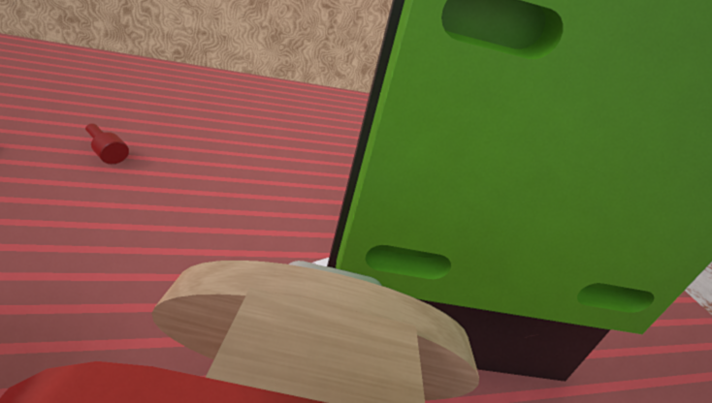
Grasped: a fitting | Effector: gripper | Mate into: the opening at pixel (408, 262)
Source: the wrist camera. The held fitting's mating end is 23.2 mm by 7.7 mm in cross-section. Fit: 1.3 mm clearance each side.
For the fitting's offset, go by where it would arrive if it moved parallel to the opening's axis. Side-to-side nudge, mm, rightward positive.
18.9 mm

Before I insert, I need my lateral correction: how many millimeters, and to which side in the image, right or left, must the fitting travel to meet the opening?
18.9 mm, right

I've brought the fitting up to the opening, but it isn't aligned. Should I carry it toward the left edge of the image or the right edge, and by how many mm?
The right edge, 18.9 mm

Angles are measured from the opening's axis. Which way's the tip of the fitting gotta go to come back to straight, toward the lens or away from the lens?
Toward

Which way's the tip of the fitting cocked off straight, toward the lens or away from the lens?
Away

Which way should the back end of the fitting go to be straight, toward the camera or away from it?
Away from the camera, by 10°.

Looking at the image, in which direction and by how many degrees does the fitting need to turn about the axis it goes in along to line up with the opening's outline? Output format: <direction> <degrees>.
counterclockwise 2

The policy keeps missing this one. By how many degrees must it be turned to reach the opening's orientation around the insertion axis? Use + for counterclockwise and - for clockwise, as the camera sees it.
2°

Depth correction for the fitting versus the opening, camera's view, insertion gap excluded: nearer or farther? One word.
farther

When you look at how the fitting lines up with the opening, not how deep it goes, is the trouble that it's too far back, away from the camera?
No
